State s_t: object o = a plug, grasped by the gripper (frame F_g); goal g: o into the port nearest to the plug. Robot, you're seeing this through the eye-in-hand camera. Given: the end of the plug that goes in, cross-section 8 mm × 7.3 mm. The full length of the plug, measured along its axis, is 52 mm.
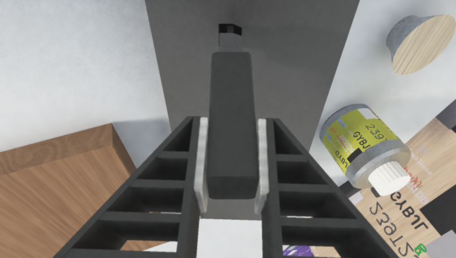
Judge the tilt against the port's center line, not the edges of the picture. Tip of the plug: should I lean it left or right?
Right.
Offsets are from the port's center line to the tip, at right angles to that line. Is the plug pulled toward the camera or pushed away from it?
pulled
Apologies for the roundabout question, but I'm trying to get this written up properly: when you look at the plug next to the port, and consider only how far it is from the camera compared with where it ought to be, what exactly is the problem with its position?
It's too close to the camera
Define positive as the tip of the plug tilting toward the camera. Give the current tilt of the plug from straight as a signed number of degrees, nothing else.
9
